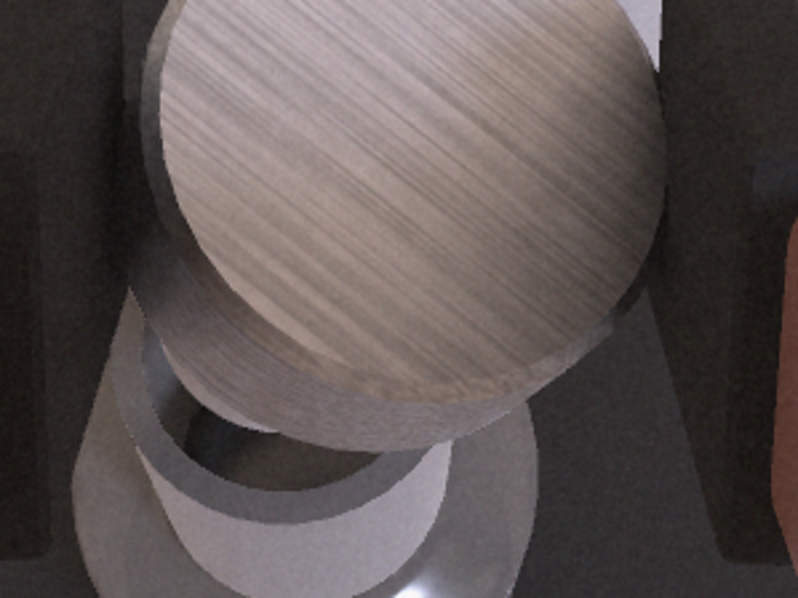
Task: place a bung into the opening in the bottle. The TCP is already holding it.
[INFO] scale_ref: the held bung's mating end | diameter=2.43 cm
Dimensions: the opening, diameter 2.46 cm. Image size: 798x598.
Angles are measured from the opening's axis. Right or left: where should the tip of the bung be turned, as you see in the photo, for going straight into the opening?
right

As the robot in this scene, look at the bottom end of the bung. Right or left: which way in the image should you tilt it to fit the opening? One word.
right

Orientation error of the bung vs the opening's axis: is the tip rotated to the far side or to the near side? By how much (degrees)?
3.2° to the far side

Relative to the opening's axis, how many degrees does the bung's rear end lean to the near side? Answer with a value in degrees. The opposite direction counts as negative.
3.2

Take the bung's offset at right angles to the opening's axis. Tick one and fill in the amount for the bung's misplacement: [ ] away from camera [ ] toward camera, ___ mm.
Toward camera, 1.0 mm

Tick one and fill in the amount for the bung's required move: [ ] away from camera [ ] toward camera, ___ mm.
Away from camera, 1.0 mm

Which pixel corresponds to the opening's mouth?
(287, 344)

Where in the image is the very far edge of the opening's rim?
(267, 208)

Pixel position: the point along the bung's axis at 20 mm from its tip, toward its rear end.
(340, 227)

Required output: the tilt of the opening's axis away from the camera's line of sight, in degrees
16.2

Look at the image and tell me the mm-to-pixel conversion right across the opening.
11.9

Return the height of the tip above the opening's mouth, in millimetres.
13.8

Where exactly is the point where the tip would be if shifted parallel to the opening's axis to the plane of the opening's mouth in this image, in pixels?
(286, 356)

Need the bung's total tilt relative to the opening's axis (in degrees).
14.8

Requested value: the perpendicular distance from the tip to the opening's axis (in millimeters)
1.0
